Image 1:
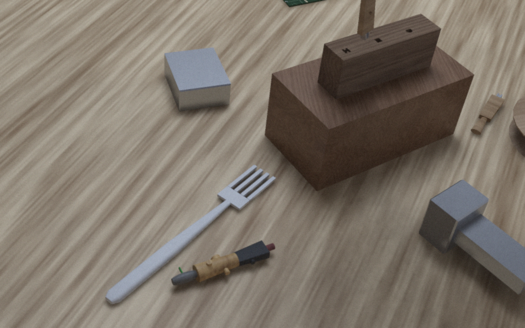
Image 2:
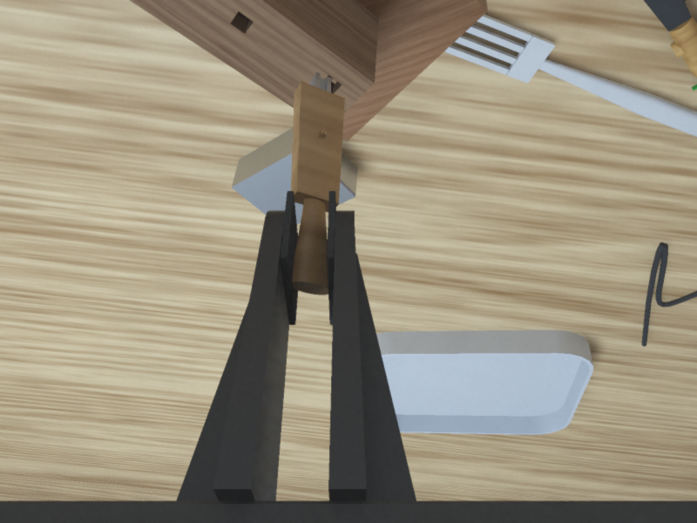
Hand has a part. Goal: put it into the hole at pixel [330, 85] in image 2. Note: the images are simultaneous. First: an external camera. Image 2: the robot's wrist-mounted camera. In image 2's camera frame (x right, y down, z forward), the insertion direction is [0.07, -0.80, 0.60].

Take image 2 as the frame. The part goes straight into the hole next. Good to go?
No. Swing the part's tail end 4.4 degrees left and 4.7 degrees toward the camera, pivoting on its tip. Twist it 11.4 degrees clockwise, as seen from its tail end. Move the part 3 mm right and 9 mm away from the camera. Then guide it straight in.

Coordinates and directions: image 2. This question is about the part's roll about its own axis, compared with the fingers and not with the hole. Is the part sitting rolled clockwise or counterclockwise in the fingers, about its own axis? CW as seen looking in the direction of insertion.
clockwise
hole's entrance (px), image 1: [346, 50]
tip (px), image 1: [364, 38]
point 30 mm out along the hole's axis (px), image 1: [354, 8]
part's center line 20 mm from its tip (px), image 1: [367, 10]
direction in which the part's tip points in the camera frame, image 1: [0.02, 0.71, 0.71]
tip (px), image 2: [320, 80]
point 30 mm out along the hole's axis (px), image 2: [318, 167]
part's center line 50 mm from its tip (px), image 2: [311, 266]
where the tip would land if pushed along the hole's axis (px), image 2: [324, 52]
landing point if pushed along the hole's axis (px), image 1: [361, 53]
